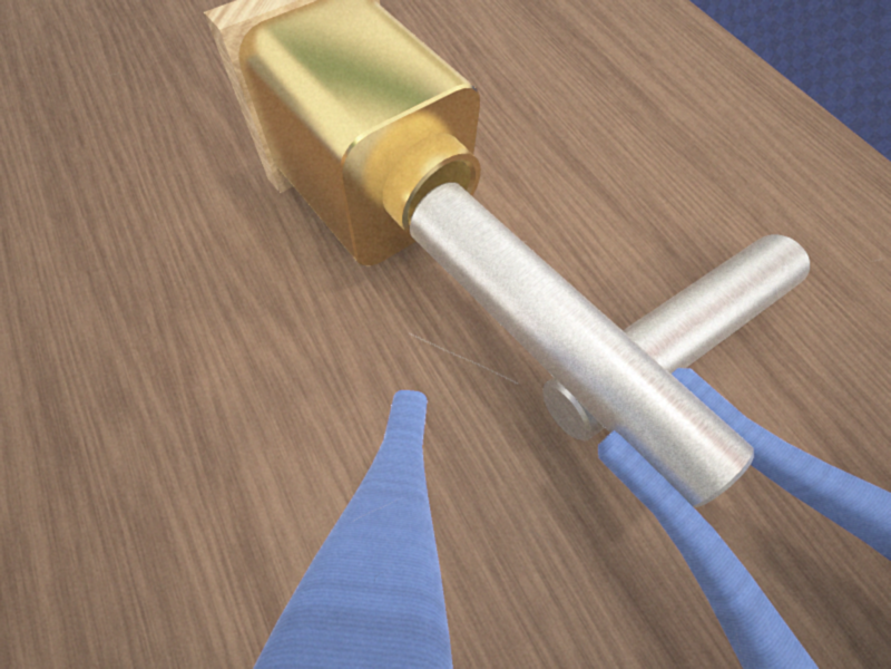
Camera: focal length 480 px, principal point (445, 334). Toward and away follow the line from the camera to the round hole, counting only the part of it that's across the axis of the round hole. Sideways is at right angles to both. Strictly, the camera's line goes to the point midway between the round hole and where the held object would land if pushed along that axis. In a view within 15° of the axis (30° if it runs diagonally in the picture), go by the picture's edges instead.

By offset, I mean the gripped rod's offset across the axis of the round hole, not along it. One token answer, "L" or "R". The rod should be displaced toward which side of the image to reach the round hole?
R
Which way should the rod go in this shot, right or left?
It should go right.
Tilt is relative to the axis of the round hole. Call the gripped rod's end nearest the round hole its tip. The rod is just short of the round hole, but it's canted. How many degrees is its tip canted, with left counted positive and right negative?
+2°
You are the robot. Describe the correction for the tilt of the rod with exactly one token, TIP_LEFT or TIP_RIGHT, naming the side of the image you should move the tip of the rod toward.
TIP_RIGHT
